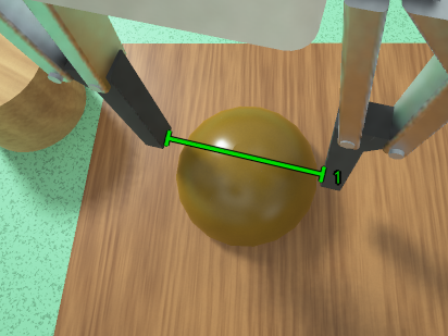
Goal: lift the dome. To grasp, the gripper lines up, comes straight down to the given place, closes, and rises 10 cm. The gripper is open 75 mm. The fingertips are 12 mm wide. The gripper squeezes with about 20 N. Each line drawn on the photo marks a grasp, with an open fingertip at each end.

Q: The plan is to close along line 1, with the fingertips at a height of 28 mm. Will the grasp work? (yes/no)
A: no
